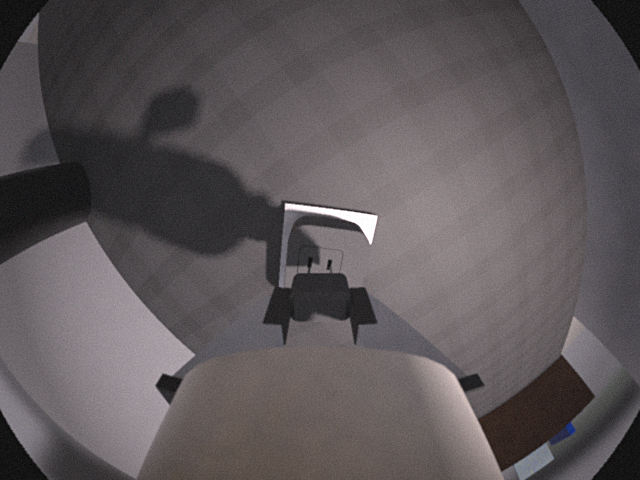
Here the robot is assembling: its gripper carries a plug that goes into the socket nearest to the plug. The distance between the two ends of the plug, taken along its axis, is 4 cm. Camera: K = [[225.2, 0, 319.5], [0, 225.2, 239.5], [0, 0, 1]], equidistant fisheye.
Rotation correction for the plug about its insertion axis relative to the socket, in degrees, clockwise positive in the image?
+8

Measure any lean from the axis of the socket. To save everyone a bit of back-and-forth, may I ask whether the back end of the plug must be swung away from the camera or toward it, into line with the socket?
Away

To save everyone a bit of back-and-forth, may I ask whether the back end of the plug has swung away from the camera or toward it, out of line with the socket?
Toward
